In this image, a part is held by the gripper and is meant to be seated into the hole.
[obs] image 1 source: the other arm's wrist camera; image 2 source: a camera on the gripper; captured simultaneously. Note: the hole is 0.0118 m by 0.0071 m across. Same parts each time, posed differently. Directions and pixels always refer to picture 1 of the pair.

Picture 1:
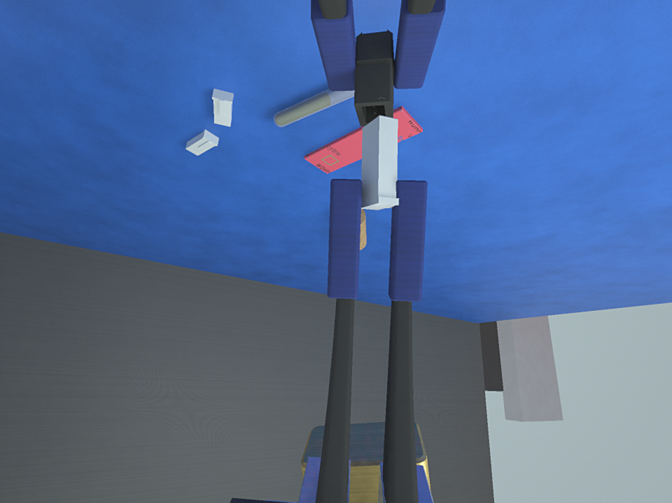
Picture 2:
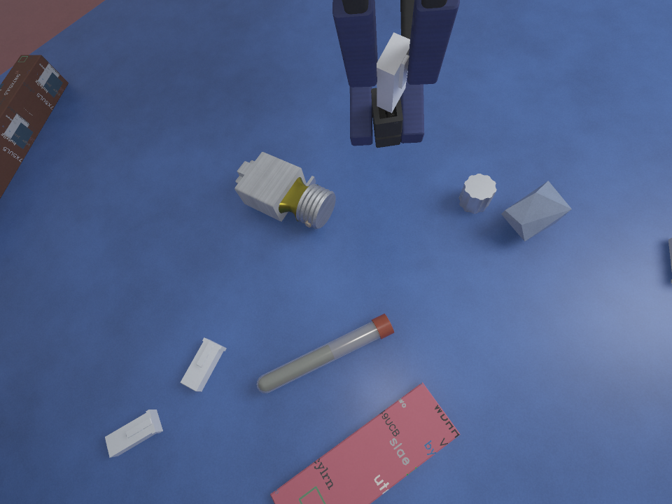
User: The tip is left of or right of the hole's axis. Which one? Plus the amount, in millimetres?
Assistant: 2 mm right
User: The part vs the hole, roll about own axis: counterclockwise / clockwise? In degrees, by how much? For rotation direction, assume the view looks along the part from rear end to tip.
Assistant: 35° clockwise
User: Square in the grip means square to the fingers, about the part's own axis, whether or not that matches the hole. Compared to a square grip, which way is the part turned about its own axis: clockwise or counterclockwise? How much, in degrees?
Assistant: 27° clockwise
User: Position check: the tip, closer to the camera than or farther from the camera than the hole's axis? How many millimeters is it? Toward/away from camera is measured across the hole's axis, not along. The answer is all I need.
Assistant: 1 mm closer
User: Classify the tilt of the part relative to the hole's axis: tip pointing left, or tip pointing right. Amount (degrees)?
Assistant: 1° left

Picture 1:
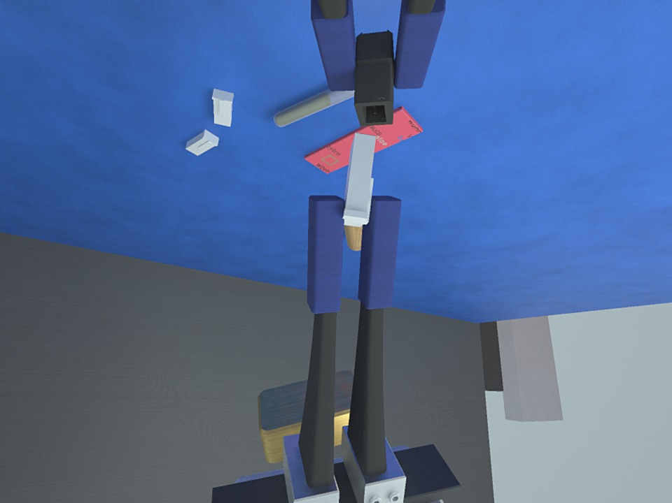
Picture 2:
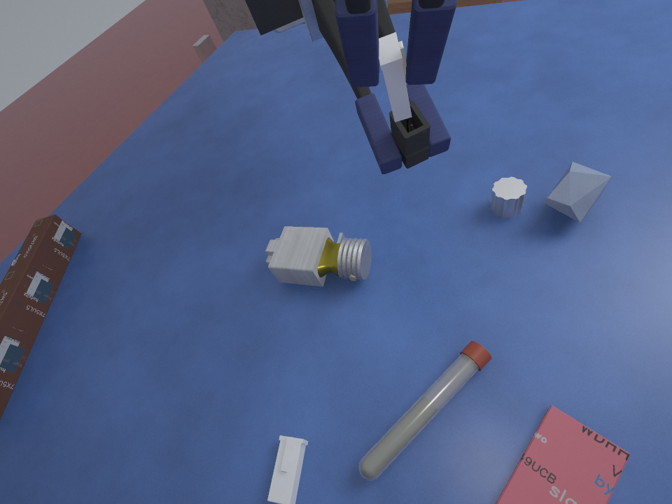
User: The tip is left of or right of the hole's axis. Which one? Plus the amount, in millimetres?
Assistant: 4 mm left
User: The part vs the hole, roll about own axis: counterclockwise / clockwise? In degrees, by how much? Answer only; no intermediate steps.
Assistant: 16° clockwise
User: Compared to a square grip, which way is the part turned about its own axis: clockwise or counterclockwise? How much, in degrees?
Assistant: 10° counterclockwise
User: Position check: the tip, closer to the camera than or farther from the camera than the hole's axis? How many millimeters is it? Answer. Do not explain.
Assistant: 1 mm farther
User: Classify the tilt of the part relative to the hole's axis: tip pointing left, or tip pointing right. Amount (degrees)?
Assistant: 5° right

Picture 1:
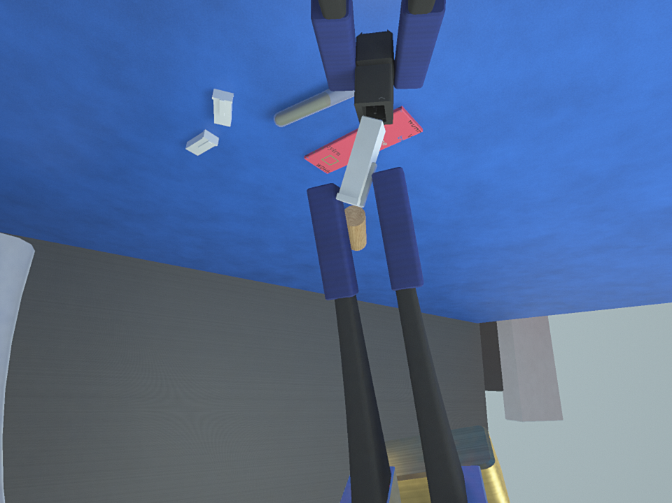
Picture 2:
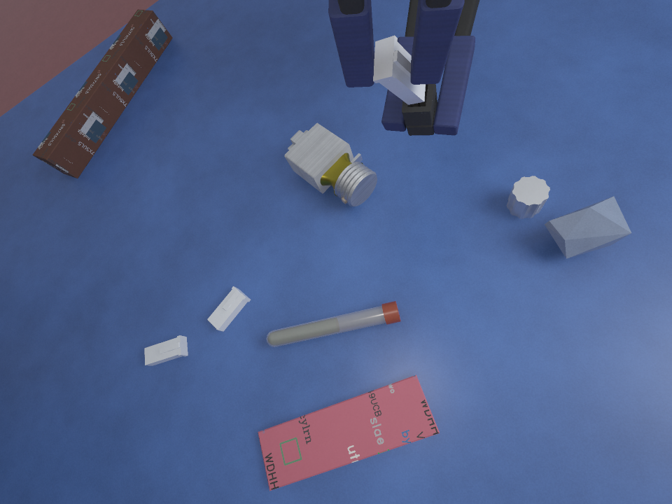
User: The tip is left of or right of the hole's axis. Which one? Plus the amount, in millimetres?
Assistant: 0 mm
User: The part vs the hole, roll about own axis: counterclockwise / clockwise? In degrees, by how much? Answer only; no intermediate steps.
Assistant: 0°
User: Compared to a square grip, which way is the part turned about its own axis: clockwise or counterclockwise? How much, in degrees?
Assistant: 2° clockwise
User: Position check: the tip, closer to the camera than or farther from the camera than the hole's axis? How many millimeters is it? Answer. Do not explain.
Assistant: 0 mm
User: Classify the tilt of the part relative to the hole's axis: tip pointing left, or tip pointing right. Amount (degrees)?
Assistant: 16° right

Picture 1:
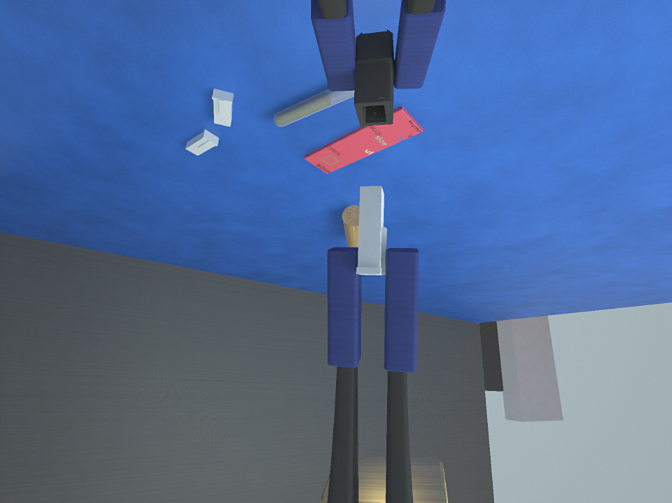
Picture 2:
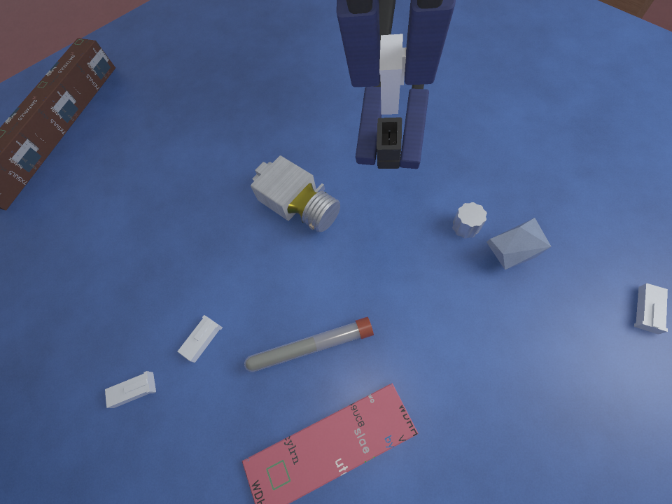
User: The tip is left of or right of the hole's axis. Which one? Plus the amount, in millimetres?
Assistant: 0 mm
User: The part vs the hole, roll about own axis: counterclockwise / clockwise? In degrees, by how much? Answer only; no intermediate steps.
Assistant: 0°
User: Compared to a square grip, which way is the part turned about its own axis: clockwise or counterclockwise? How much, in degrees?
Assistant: 0°
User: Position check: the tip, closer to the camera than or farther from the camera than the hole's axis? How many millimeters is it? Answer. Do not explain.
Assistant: 0 mm
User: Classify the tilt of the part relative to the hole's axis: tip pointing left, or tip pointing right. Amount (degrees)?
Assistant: 0°
